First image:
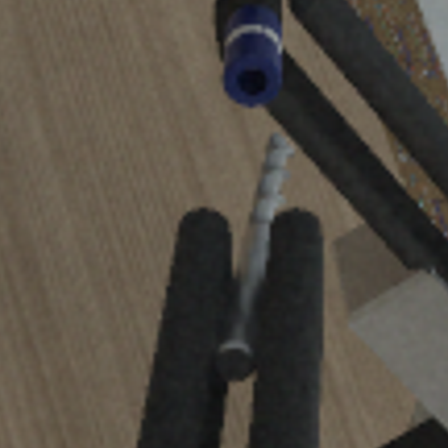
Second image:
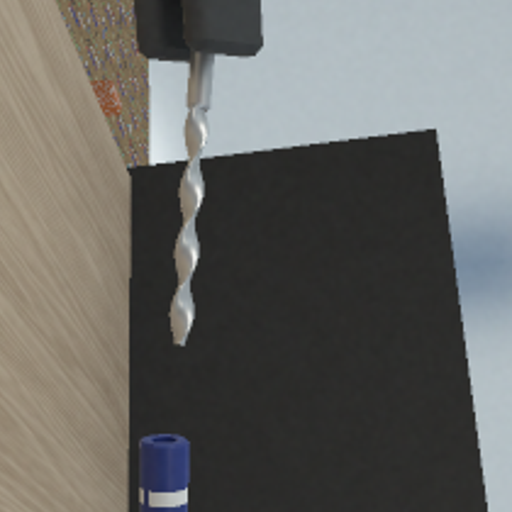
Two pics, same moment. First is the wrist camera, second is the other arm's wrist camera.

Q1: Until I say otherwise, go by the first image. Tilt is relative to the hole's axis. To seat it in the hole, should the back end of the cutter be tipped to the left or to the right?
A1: right

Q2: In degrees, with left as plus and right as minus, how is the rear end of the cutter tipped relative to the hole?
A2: +4°

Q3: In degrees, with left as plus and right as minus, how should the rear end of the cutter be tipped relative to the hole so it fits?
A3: -4°

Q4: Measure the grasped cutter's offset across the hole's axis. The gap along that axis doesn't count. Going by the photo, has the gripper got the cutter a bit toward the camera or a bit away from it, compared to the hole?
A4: A bit away from the camera, 1 mm.

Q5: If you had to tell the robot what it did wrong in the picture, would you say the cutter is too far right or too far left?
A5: I'd say it's too far right.

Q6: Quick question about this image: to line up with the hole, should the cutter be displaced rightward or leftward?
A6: It should be displaced leftward.

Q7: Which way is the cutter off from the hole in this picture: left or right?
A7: right

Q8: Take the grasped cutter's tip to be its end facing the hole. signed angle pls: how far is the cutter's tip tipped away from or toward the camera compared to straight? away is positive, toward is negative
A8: +12°
